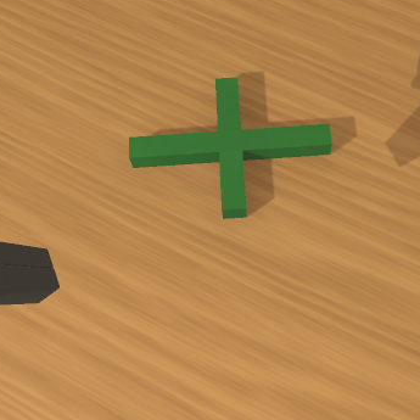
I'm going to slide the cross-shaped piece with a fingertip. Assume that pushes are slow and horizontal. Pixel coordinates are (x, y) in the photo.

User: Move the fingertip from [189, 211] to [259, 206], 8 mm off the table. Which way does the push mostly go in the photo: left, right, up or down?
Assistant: right

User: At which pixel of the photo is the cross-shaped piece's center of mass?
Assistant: [230, 146]

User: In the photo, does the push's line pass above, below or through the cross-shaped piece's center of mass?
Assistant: Below it

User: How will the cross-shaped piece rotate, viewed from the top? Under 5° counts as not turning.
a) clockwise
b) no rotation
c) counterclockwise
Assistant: c
